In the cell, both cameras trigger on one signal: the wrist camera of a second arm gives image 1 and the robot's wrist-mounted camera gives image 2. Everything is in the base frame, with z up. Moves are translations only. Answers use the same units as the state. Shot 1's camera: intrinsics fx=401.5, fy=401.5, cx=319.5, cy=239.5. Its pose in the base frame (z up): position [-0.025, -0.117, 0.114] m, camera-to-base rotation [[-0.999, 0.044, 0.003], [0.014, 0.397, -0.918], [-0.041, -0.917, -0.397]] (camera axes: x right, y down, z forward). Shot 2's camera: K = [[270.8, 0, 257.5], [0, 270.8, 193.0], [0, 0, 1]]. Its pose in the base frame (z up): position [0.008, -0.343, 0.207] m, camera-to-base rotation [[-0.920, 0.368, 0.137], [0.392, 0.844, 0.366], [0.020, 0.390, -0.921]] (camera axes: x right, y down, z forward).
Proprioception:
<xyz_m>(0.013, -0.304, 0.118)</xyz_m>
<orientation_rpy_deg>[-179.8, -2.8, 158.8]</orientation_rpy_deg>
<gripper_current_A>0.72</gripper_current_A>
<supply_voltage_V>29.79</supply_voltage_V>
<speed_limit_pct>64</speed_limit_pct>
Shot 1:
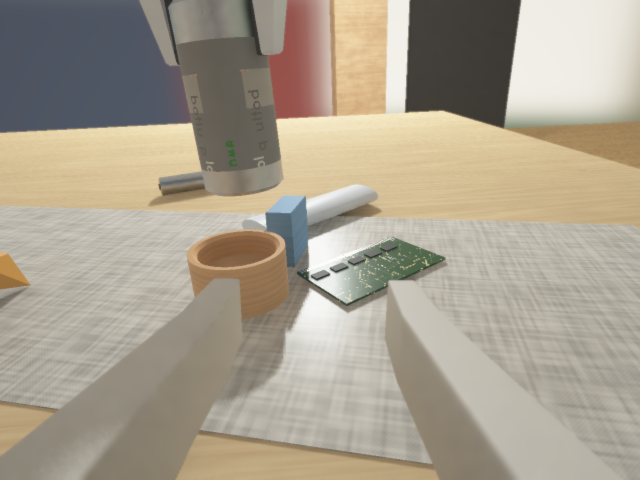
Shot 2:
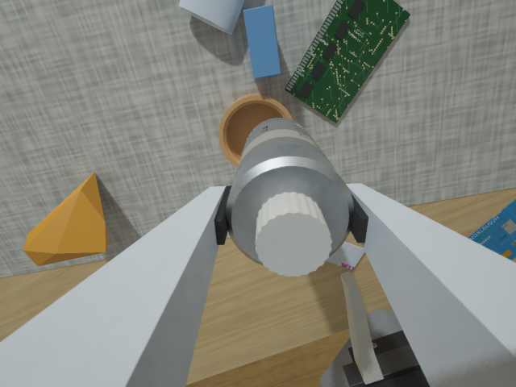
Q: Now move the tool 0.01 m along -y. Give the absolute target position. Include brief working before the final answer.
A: Now at (0.013, -0.304, 0.118)
Move by (0.000, -0.010, 0.000)
x: 0.013 + 0.000 = 0.013
y: -0.304 - 0.010 = -0.314
z: 0.118 + 0.000 = 0.118
So: (0.013, -0.314, 0.118)
